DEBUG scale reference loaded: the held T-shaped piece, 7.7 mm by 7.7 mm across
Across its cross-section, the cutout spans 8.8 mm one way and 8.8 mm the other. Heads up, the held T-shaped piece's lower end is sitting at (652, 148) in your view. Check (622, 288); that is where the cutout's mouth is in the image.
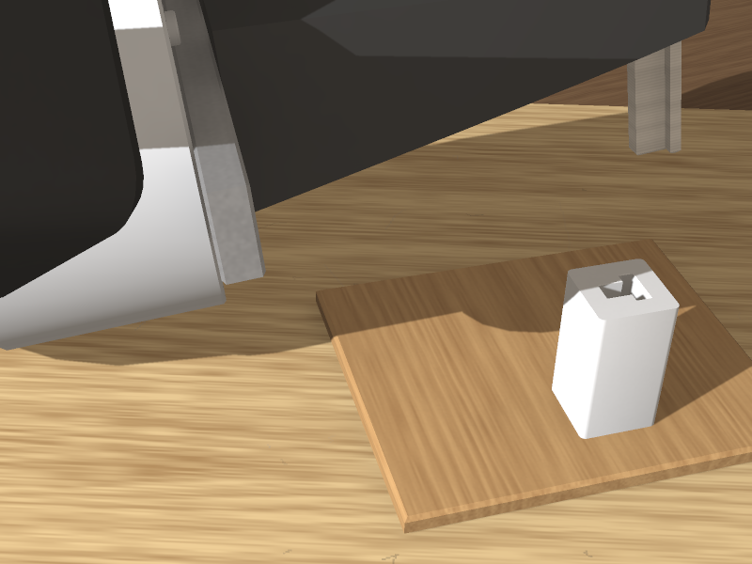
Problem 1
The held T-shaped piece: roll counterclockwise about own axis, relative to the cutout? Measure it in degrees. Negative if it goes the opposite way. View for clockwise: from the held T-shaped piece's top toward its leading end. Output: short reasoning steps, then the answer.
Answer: Across its leading end, its midline runs from (635, 152) to (669, 145)
Matched to the cutout, that would run from (635, 153) to (668, 144)
So it's rolled about 2° clockwise
So: -2
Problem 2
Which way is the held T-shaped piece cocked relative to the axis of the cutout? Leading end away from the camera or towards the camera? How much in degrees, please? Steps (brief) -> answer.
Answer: Leading end at (652, 148)
10 mm back along its center line: (651, 99)
If it were straight, that would be at (660, 100)
The difference has a component of 0.9 px away from the camera
At about 2.53 px/mm, that's 0.9 / 2.53 = 0.4 mm
Its top leans asin(0.4 / 10) = 2° that way, so its leading end points towards the camera
So: 2 degrees towards
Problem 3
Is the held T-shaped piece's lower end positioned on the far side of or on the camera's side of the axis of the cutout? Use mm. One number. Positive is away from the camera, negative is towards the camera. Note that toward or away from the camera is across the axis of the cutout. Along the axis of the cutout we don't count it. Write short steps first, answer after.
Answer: Leading end at (652, 148), cutout at (622, 288)
Gap along the axis ≈ 36.6 mm
Pushed straight in, it lands at (624, 305)
Its miss has a component of 16.0 px towards the camera
Scale that way ≈ 2.87 px/mm
Offset = 16.0 / 2.87 = 5.6 mm
So: -5.6
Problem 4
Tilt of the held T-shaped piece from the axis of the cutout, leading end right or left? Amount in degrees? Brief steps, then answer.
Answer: Leading end at (652, 148)
10 mm back along its center line: (651, 99)
If it were straight, that would be at (660, 100)
The difference has a component of 9.2 px left
At about 5.67 px/mm, that's 9.2 / 5.67 = 1.6 mm
Its top leans asin(1.6 / 10) = 9° that way, so its leading end points right
So: 9 degrees right
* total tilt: 10 degrees
